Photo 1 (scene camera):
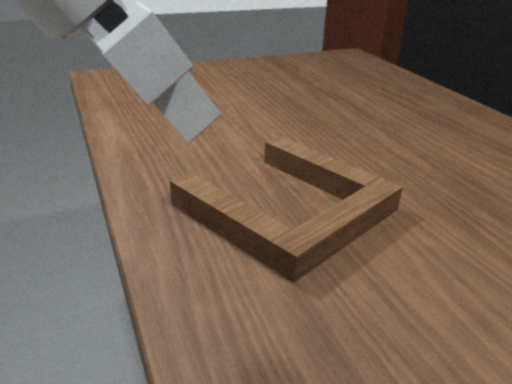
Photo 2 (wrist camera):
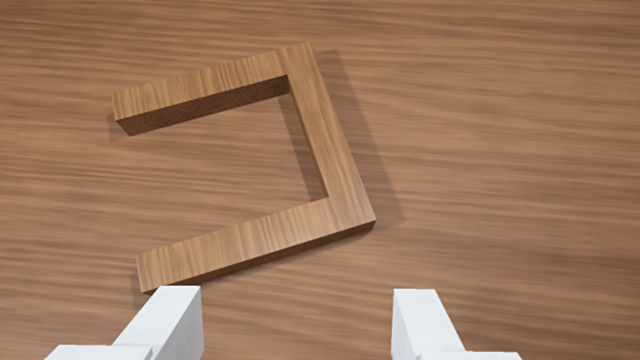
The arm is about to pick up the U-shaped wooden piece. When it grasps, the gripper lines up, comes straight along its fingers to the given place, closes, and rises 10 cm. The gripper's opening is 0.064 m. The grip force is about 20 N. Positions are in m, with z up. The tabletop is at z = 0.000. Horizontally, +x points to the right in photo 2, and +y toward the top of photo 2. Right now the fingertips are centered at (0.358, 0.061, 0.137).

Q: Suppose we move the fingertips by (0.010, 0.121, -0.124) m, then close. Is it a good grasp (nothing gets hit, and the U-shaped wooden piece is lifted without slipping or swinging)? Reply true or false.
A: true
